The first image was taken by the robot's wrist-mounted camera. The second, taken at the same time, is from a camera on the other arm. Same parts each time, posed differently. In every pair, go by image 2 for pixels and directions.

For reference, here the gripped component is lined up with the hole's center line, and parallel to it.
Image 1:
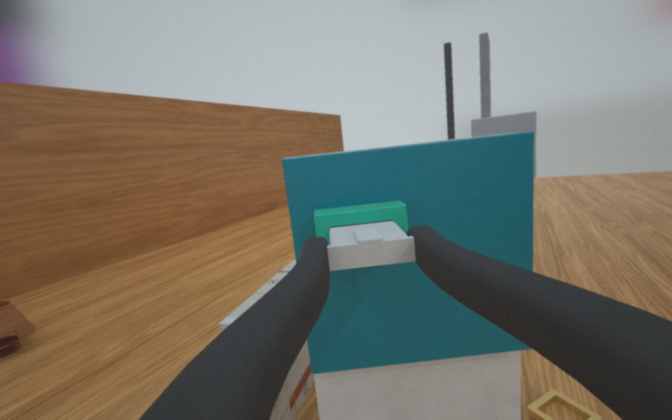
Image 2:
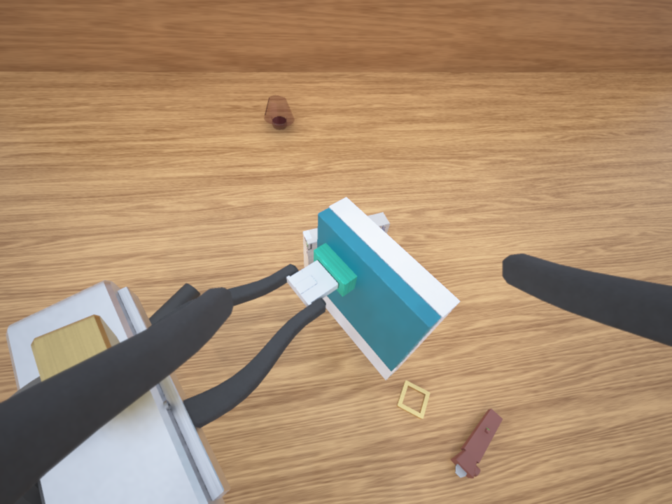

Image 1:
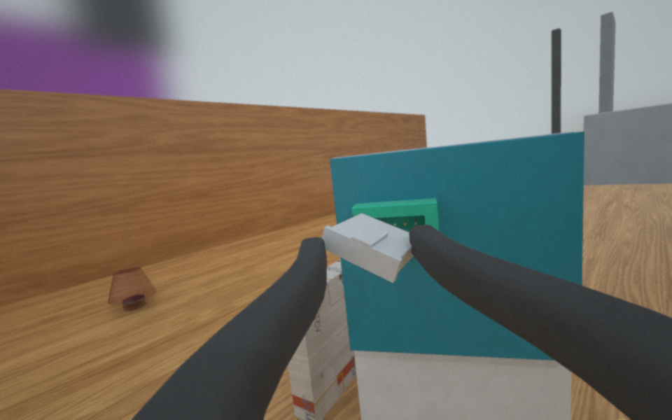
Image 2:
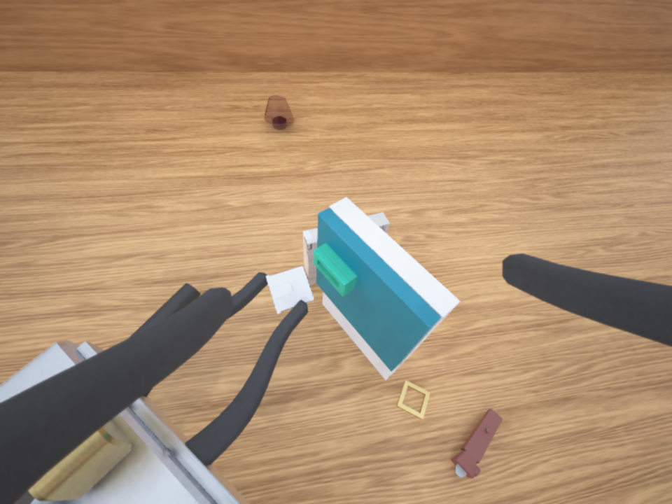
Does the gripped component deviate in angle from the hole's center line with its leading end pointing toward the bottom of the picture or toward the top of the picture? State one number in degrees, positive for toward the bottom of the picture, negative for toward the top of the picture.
+15
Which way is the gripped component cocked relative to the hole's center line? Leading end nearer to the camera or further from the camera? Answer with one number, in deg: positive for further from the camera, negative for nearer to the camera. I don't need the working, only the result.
-7
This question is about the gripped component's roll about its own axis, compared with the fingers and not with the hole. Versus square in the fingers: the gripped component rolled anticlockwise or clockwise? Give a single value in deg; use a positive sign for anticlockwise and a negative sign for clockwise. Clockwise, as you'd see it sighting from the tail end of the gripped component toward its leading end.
-22
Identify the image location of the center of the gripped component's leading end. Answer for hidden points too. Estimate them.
(307, 283)
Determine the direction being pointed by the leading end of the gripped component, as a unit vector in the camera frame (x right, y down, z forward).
[0.92, -0.28, 0.28]

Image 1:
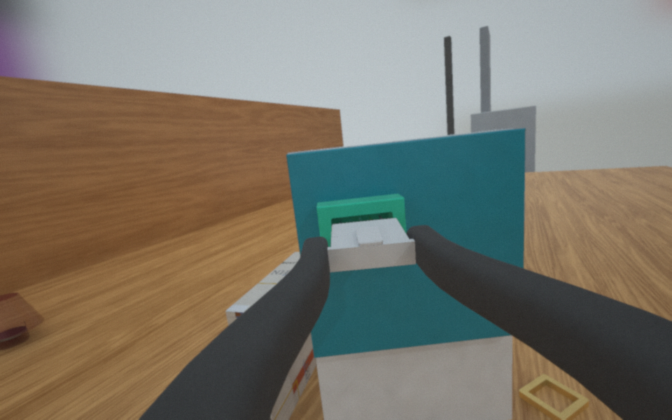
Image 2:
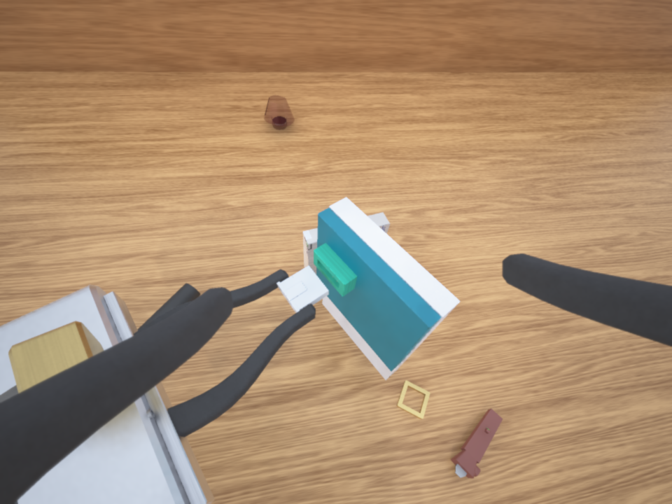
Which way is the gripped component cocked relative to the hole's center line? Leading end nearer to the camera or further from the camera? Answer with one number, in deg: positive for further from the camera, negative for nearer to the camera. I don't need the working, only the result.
-4
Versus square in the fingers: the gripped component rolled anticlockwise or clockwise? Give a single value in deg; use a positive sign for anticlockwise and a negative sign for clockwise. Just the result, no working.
0
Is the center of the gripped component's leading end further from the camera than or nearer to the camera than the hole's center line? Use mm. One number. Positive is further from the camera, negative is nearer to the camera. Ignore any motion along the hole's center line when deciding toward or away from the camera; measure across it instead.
0
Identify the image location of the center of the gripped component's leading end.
(318, 279)
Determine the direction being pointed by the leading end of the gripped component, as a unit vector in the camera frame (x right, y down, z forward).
[0.80, -0.49, 0.34]

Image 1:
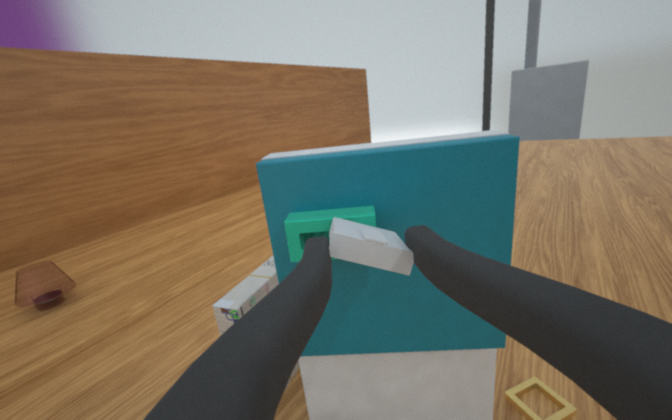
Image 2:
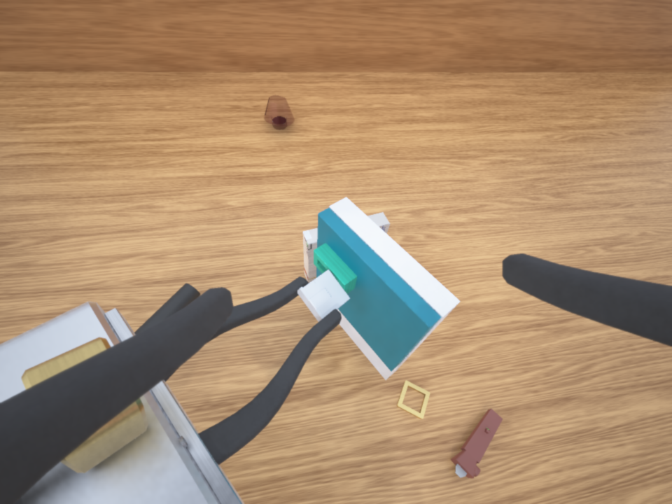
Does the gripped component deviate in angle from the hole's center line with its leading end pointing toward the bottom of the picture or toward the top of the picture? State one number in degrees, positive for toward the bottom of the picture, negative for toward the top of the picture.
-3
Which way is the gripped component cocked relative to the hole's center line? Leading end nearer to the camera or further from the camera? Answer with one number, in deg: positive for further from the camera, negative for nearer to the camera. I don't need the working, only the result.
+9
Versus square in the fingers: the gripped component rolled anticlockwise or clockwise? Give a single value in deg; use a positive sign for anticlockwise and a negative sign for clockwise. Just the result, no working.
-21
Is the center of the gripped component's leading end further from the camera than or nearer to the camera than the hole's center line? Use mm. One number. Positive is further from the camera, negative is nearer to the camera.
-7
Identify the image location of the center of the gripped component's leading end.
(337, 285)
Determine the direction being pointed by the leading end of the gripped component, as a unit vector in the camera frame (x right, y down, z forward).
[0.69, -0.47, 0.55]
